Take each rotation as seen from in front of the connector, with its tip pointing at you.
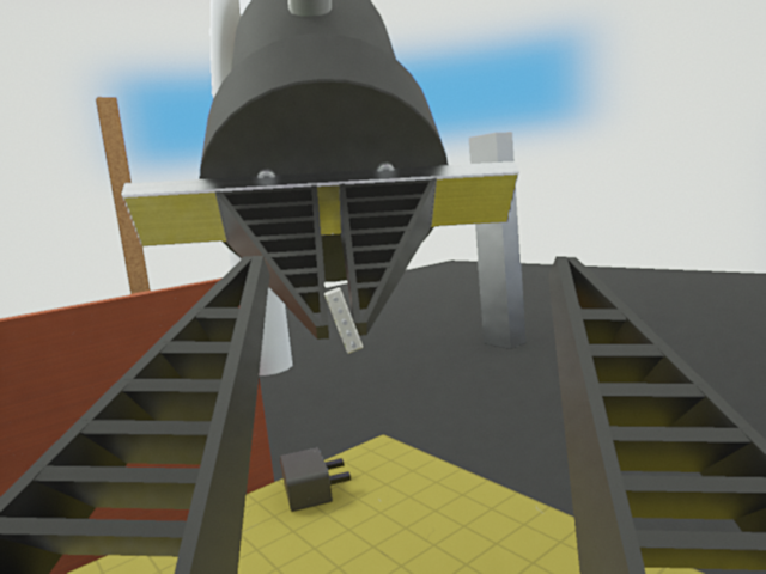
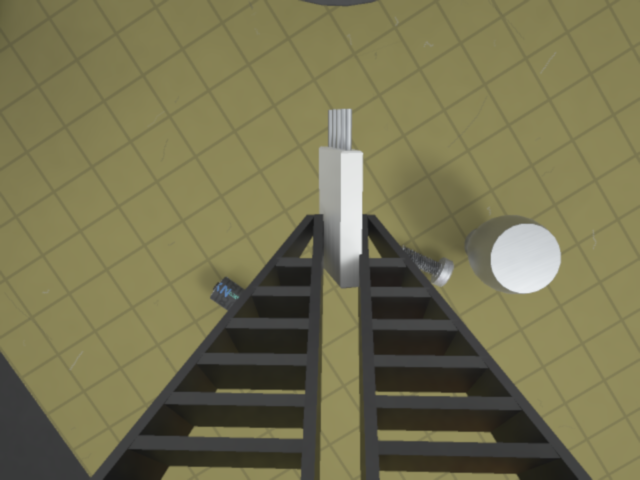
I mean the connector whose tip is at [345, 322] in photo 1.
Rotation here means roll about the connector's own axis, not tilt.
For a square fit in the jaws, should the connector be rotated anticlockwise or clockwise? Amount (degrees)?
Clockwise, 17°
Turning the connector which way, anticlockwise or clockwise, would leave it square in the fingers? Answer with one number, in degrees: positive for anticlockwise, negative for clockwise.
-17
